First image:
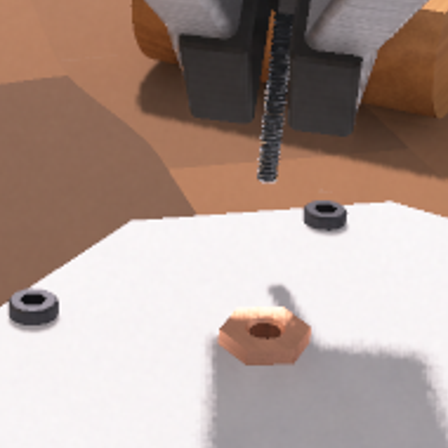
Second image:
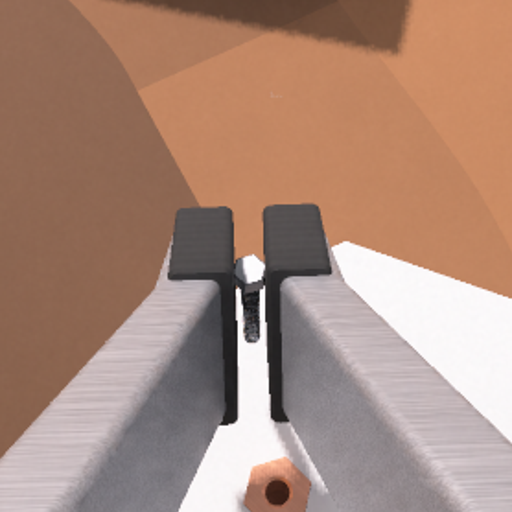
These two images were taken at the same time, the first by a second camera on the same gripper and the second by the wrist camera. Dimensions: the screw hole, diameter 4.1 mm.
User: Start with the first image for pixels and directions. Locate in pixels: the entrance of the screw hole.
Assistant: (265, 327)
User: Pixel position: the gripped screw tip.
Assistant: (266, 179)
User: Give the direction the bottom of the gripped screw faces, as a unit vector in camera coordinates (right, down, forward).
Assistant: [-0.10, 0.91, 0.41]
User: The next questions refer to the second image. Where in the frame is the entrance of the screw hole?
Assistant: (277, 492)
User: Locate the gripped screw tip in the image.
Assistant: (251, 336)
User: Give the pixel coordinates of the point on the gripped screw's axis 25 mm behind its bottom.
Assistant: (249, 273)
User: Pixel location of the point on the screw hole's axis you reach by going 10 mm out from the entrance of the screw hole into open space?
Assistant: (276, 485)
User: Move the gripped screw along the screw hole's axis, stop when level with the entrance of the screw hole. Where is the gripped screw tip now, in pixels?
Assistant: (253, 348)
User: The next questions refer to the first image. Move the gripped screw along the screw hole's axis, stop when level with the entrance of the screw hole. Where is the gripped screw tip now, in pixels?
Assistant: (263, 237)
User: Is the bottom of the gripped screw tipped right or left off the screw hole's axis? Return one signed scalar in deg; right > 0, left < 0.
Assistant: -2
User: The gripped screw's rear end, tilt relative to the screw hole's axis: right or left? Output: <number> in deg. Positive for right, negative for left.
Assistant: 2
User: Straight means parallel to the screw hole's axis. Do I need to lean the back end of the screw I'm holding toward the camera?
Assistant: Yes.
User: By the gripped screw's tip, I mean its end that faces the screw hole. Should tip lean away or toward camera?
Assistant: away
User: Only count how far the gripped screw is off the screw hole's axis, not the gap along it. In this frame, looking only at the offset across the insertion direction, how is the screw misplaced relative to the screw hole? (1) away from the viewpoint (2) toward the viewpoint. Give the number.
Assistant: 1
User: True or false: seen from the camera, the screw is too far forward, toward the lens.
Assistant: False
